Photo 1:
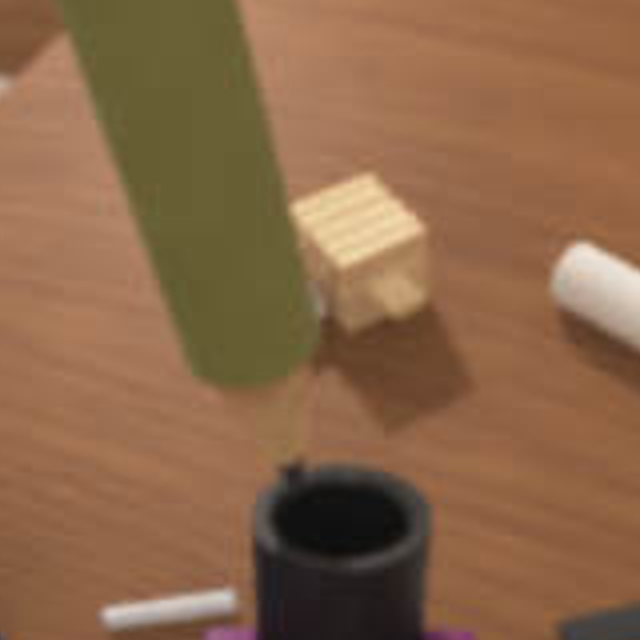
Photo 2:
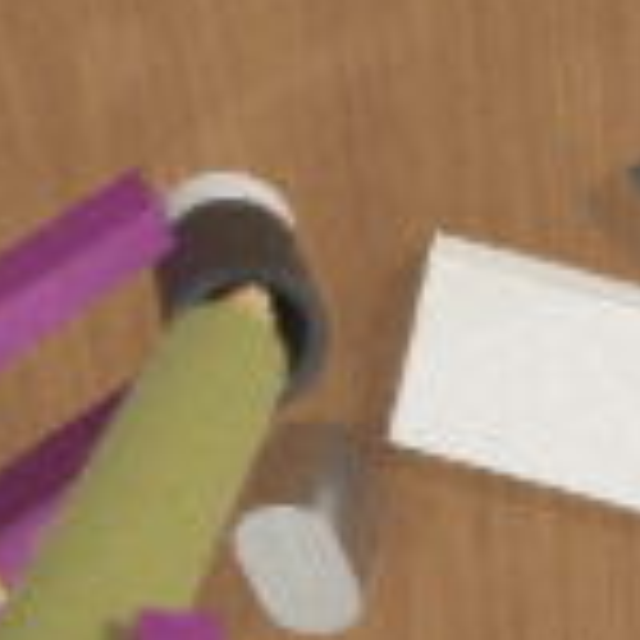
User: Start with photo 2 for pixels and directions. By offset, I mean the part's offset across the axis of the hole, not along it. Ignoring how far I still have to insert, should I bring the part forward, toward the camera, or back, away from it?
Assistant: I should bring it back.
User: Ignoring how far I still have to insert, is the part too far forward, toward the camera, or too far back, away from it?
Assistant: It's too far forward.
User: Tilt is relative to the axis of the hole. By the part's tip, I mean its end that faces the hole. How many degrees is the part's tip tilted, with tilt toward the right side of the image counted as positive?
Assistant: 16.3°
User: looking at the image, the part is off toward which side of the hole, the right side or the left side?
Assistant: the right side
